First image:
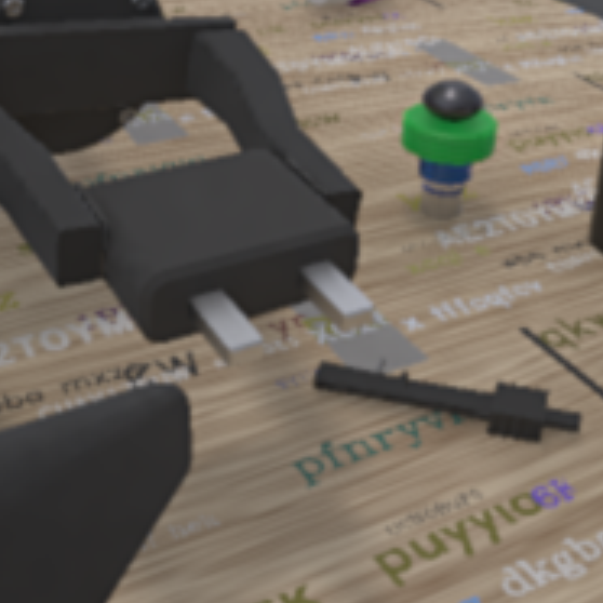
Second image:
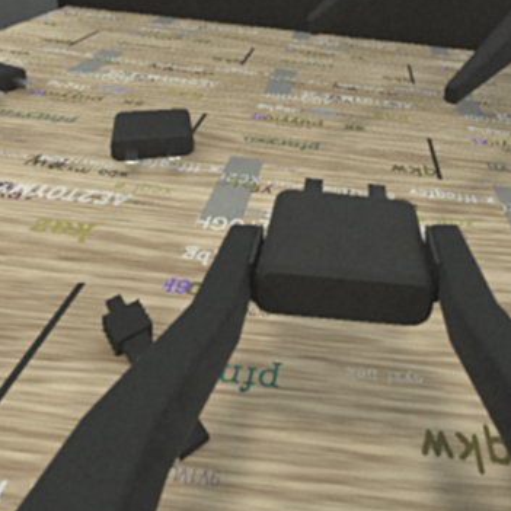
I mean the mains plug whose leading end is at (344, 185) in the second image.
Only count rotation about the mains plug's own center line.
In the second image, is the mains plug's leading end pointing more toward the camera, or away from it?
away
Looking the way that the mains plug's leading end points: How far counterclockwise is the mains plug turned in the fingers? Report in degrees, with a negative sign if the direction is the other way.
-6
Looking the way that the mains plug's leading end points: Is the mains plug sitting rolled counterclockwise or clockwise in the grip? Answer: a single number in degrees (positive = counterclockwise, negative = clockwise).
-6
